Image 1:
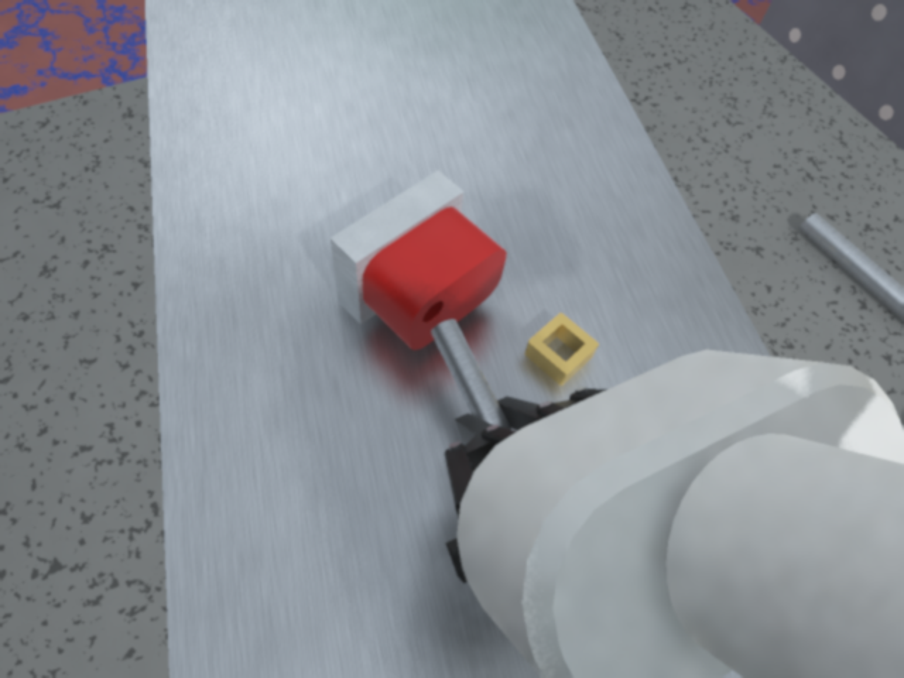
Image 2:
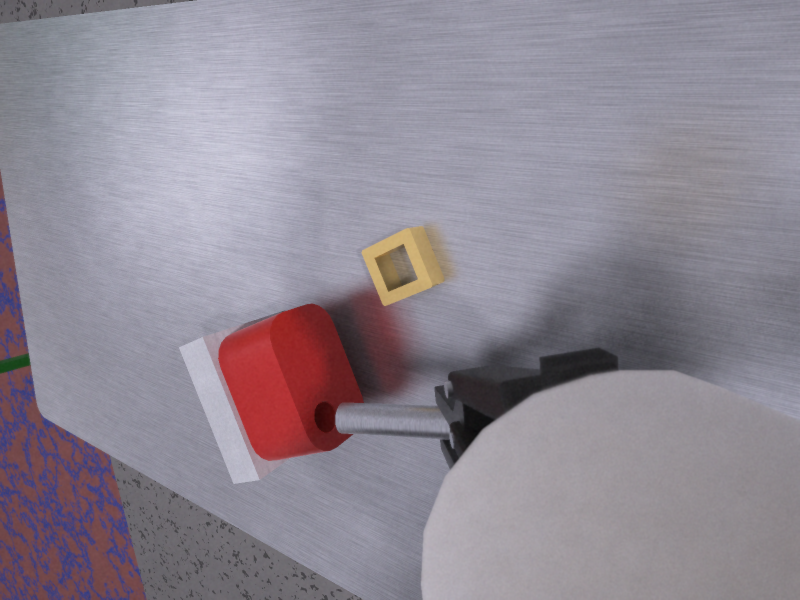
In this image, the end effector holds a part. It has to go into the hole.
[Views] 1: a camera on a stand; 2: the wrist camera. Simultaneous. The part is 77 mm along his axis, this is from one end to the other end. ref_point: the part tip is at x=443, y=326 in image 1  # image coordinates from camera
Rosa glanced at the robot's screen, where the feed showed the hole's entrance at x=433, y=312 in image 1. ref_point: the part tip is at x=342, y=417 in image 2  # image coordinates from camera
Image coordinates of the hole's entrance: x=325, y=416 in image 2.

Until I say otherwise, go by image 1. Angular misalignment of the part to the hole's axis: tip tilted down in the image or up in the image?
Up
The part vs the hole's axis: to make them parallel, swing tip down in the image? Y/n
Yes
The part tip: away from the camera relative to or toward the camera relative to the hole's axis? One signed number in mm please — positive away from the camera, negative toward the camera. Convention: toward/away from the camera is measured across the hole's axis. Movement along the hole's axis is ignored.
-1
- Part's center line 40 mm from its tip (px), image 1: x=485, y=410
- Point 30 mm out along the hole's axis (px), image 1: x=482, y=358
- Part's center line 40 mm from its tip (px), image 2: x=441, y=422
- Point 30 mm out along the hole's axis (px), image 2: x=385, y=403
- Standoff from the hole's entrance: 8 mm
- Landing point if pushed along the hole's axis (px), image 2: x=327, y=421
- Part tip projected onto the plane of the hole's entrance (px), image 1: x=430, y=314
